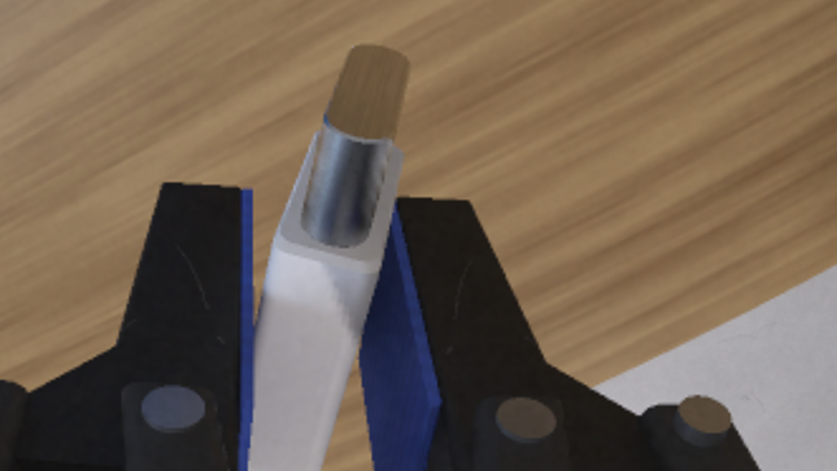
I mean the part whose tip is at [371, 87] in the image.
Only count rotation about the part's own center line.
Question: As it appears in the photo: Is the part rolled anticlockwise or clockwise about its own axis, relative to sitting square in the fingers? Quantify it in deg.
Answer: 13° clockwise
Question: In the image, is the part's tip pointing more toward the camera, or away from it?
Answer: Toward
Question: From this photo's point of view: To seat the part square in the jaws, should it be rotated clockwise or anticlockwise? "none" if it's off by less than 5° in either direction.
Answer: Anticlockwise
